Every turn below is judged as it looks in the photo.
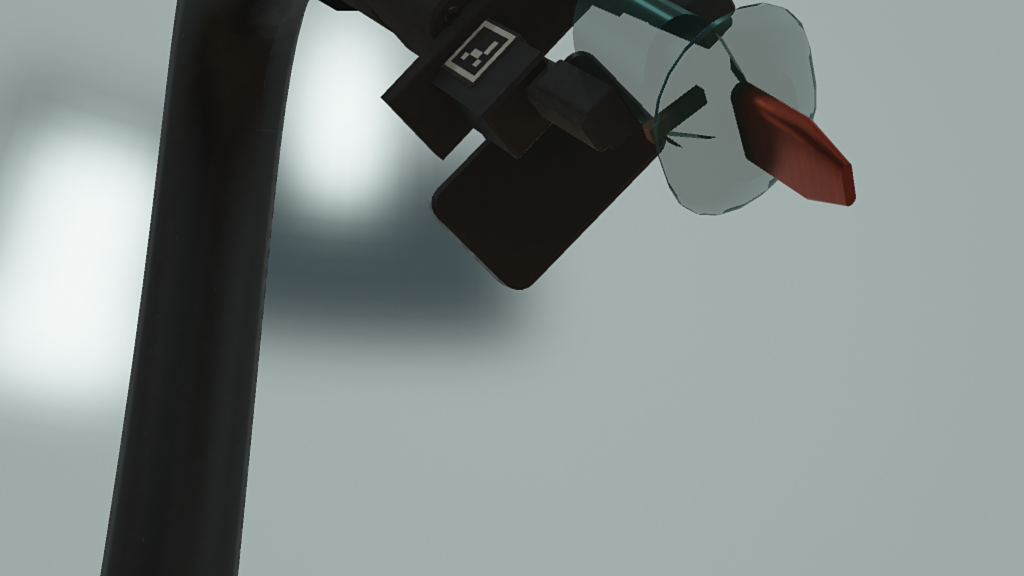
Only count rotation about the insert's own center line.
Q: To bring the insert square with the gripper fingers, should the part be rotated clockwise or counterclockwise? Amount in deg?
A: 10 deg counterclockwise

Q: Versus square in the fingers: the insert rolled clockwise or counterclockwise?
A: Clockwise
